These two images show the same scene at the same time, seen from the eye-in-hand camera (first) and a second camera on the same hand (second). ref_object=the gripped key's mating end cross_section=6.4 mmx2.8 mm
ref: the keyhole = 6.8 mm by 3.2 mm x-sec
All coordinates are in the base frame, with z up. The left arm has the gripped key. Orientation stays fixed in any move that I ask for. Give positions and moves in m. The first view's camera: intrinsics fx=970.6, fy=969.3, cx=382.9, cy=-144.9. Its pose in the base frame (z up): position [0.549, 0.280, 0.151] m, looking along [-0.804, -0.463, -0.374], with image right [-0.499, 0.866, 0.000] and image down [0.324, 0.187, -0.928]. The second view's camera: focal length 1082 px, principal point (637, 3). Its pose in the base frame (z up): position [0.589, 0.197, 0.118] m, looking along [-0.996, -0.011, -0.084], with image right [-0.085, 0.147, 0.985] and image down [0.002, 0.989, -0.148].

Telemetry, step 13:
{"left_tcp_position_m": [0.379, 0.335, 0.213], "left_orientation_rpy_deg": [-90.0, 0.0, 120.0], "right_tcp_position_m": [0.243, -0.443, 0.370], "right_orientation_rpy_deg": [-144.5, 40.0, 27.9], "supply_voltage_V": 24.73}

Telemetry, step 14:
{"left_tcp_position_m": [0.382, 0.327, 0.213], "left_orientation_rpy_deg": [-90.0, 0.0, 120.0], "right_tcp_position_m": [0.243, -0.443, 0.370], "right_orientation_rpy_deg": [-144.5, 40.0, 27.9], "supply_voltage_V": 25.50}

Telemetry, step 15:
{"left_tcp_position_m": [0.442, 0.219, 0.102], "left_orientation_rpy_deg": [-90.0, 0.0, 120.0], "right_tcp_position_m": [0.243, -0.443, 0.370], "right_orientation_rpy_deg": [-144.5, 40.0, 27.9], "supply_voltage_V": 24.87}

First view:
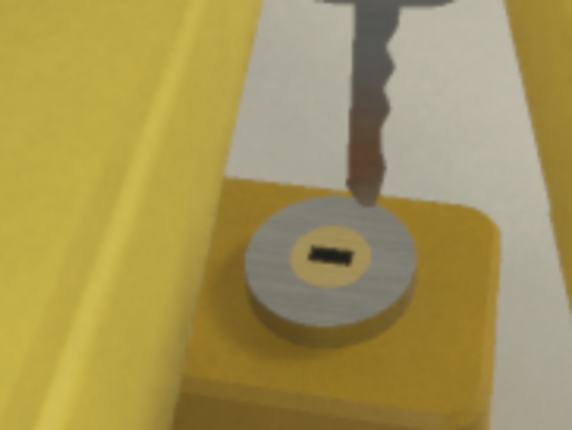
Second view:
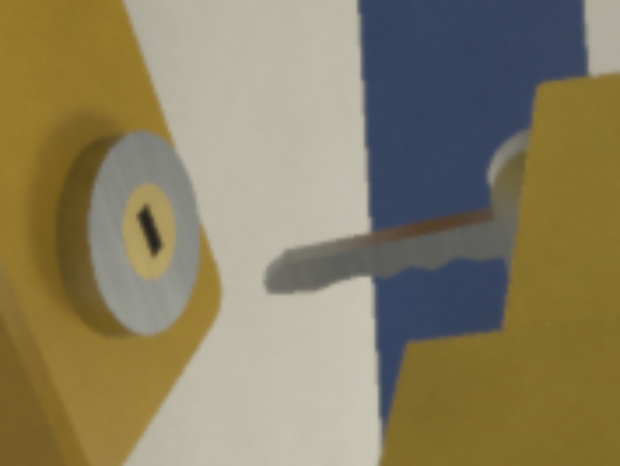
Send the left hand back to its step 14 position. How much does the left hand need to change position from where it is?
[-0.060, 0.108, 0.111]
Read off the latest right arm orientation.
[-144.5, 40.0, 27.9]
